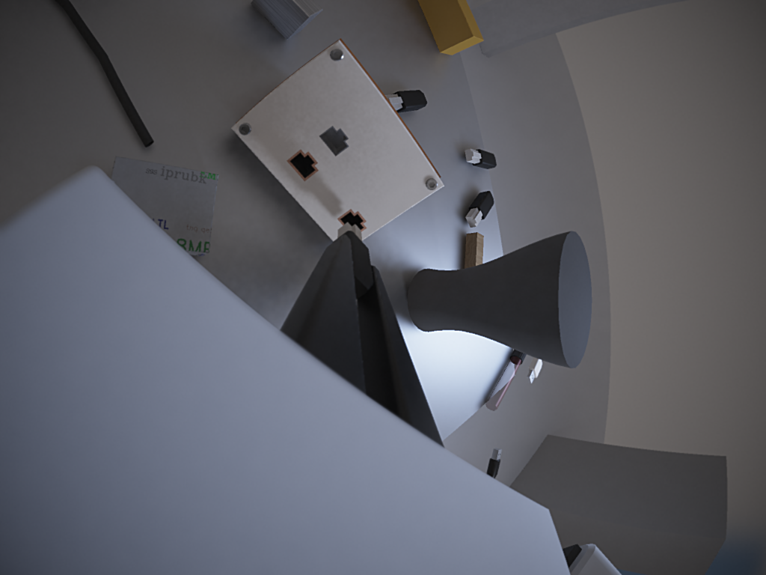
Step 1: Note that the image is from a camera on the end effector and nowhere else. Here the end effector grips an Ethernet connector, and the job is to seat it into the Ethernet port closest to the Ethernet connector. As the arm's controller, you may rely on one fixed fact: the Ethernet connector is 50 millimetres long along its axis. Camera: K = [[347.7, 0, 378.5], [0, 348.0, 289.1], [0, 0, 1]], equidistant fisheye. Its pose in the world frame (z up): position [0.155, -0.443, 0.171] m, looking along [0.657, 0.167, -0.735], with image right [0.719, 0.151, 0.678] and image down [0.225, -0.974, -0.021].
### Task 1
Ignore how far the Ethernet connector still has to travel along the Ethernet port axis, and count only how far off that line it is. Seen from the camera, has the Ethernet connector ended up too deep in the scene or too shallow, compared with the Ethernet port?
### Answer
Too deep

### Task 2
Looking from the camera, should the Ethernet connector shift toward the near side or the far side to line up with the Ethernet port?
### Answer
Near side
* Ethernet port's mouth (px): [352, 223]
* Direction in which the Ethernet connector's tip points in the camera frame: [-0.09, -0.57, 0.82]
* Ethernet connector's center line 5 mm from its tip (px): [350, 237]

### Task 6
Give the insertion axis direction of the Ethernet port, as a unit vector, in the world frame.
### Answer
[0.34, 0.68, -0.65]

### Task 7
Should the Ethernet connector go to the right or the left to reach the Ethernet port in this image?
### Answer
The right

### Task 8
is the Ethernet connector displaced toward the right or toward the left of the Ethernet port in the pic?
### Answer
toward the left

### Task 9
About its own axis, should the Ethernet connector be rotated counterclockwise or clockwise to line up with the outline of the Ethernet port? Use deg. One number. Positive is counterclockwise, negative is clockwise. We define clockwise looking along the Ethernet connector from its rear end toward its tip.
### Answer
-2

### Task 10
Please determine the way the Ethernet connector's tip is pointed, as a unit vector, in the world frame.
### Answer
[0.34, 0.68, -0.65]
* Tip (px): [349, 233]
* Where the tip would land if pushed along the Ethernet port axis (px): [349, 225]
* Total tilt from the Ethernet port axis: 0°
